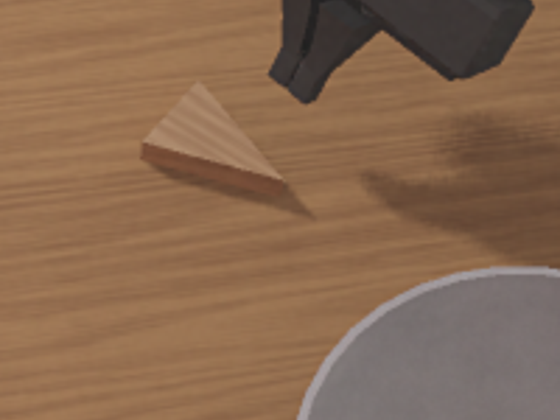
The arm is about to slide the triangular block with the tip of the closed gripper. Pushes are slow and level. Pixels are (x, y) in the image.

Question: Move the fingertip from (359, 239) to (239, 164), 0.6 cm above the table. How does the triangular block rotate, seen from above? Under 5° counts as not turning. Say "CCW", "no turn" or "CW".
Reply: no turn
